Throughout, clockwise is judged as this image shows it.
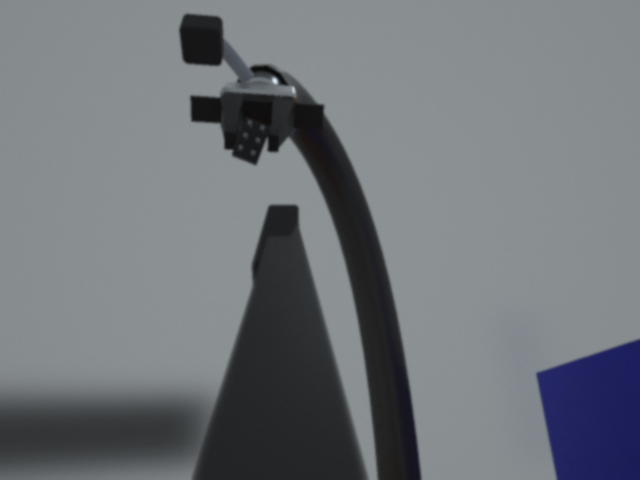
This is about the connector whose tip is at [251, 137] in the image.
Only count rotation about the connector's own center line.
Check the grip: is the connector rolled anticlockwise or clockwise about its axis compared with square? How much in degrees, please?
Clockwise, 18 degrees
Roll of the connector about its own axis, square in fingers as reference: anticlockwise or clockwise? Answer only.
Clockwise
